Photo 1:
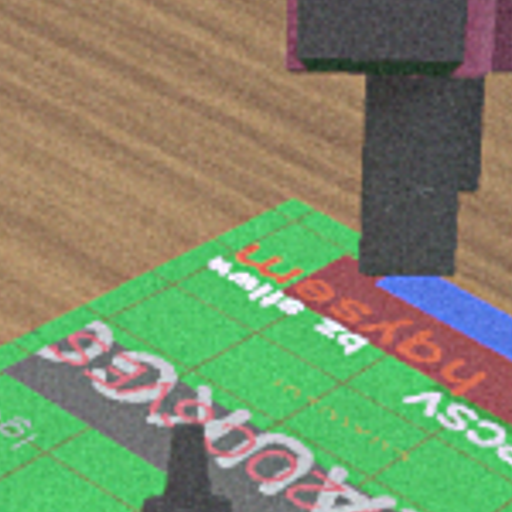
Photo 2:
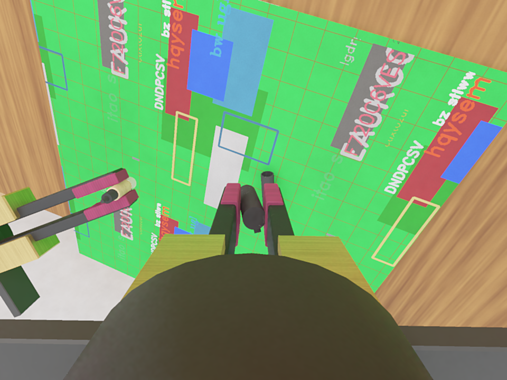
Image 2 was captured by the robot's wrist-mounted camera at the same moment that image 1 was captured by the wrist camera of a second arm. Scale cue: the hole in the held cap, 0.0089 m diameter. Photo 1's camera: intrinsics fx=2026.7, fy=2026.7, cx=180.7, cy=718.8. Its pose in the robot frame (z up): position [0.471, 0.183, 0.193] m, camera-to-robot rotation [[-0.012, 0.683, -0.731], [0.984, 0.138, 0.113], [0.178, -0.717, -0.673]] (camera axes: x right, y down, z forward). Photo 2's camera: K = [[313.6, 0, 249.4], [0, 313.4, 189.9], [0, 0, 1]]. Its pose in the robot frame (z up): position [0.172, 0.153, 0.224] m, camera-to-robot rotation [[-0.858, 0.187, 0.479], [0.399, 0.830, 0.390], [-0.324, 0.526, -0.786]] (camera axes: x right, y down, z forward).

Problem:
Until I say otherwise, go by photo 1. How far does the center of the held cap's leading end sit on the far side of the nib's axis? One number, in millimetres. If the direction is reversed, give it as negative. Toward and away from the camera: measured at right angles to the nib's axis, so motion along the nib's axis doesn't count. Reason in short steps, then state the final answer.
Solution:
Photo 1: leading end at [406, 275], nib at [188, 424]
Photo 2: leading end at [246, 193], nib at [102, 201]
Let g be the gap along the axis, d the offset away from photo 1's camera, and s the offset to the right in photo 1
s ≈ 19.3 mm
In photo 1 it looks 17.4 mm out along the axis: 0.98 g + 0.19 d - 0.01 s = 17.4
In photo 2 it looks -66.4 mm out along the axis: 0.52 g - 0.82 d + 0.24 s = -66.4
Solving: g = 1.0 mm, d = 87.3 mm
Answer: 87.3

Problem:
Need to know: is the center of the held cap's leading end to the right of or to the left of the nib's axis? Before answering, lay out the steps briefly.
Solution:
Leading end at [406, 275], nib at [188, 424]
Gap along the axis ≈ 0.7 mm
Pushed straight on, it lands at [406, 281]
Its miss has a component of 202.4 px right
Scale that way ≈ 10.47 px/mm
Offset = 202.4 / 10.47 = 19.3 mm
Answer: right

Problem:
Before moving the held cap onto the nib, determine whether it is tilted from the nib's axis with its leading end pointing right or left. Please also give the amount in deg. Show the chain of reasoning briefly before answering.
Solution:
Leading end at [406, 275]
20 mm back along its center line: [414, 94]
If it were straight, that would be at [416, 94]
The difference has a component of 1.4 px left
At about 8.92 px/mm, that's 1.4 / 8.92 = 0.2 mm
Its tail end leans asin(0.2 / 20) = 1° that way, so its leading end points right
Answer: right, 1 degree

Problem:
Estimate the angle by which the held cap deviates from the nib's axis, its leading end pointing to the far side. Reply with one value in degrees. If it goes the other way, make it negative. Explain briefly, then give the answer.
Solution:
If it were straight, the held cap would be seen about 83° from end-on
It's seen about 89° from end-on
Its tail end leans 89 - 83 = 6° to the far side, so its leading end points to the near side
Answer: -6

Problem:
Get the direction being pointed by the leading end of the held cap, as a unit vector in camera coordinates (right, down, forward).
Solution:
[-0.02, 0.97, 0.24]

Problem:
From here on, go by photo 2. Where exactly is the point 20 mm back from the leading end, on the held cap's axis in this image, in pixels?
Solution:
[249, 202]

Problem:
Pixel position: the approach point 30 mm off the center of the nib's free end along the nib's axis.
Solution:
[75, 219]

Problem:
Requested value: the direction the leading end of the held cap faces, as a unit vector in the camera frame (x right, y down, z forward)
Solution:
[-0.09, -0.24, 0.97]

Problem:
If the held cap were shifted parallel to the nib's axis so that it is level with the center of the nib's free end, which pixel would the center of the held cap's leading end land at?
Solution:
[246, 193]
